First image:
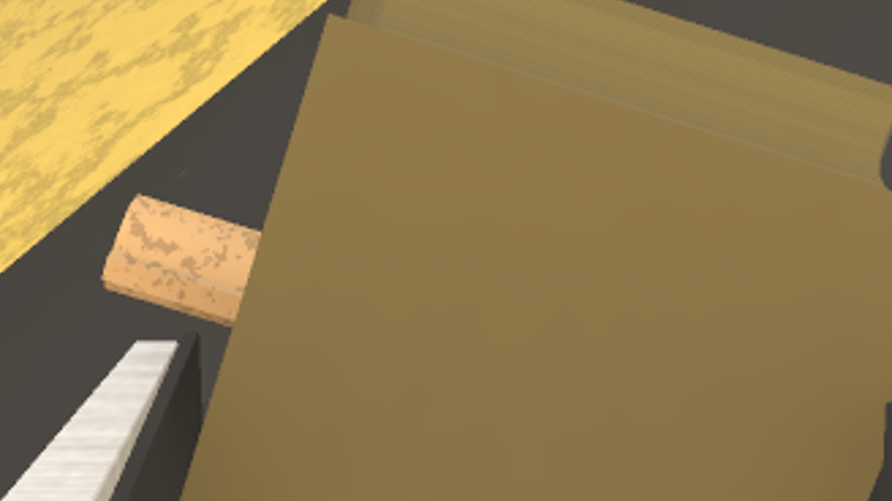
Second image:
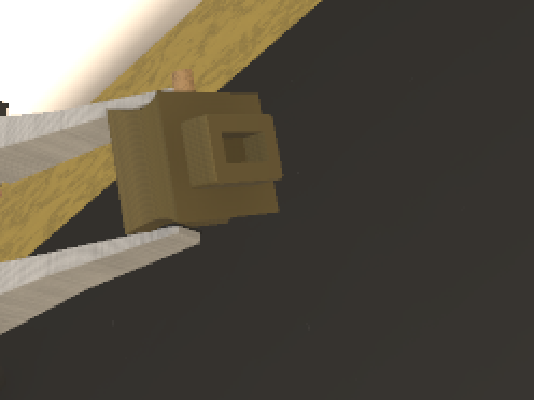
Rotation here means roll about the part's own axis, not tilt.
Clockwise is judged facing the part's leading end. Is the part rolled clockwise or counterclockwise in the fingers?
counterclockwise
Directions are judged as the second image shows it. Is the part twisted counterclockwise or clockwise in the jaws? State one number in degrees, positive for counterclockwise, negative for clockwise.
18
